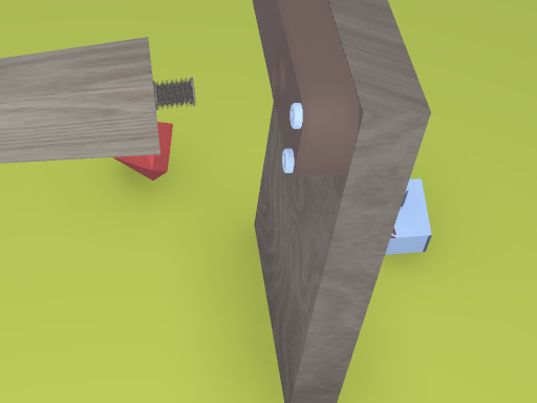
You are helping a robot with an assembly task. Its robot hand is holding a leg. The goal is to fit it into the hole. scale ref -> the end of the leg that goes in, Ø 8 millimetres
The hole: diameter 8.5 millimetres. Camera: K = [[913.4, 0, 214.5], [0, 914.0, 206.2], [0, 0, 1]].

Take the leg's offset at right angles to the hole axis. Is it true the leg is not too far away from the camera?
Yes
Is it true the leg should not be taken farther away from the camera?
No
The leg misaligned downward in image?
Yes
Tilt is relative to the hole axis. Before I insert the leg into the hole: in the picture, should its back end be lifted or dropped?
Lifted
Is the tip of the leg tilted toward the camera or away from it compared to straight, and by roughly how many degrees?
Toward the camera, 3°
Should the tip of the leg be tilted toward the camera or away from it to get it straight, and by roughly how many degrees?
Away from the camera, 3°
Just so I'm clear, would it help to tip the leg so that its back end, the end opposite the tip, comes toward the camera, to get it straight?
Yes
